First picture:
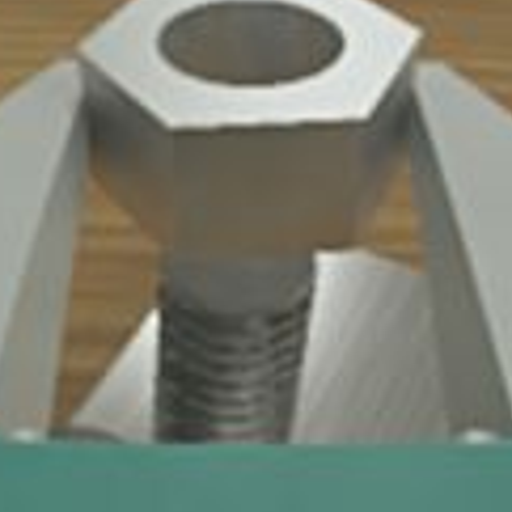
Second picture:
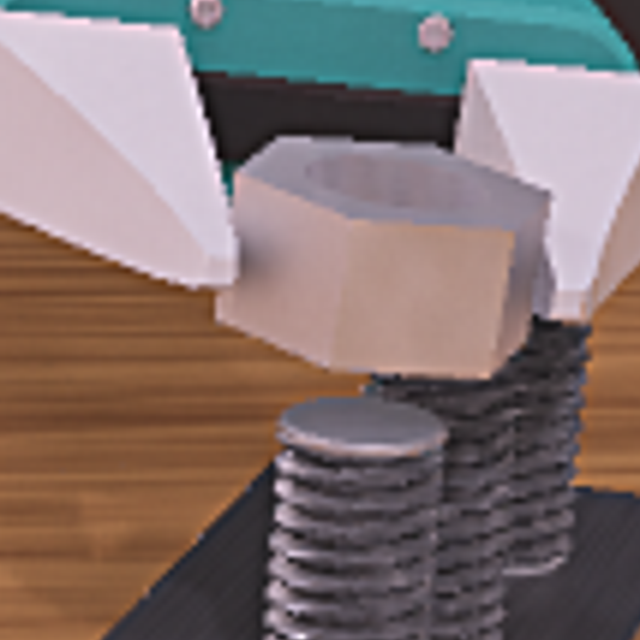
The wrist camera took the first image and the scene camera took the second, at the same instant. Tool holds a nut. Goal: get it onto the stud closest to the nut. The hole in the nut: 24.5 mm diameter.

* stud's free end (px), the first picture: [240, 255]
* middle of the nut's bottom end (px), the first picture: [250, 169]
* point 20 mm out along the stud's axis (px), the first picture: [252, 142]
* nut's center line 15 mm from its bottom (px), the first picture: [250, 75]
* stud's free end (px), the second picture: [363, 420]
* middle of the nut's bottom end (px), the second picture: [371, 329]
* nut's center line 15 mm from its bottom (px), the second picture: [389, 221]
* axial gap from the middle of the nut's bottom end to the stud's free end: 14 mm
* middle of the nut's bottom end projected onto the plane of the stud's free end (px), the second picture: [364, 426]
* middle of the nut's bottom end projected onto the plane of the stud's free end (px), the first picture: [242, 244]
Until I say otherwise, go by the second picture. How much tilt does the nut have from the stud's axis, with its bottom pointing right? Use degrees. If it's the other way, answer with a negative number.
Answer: -4.7
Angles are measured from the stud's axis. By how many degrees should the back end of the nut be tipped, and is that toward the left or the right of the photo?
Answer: 4.7°, toward the left.
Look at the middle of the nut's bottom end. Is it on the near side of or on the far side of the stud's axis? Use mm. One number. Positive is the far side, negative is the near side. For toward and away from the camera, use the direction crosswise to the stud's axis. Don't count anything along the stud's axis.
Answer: -3
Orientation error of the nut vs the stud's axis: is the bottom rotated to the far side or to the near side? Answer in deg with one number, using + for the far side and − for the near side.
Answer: 0.2
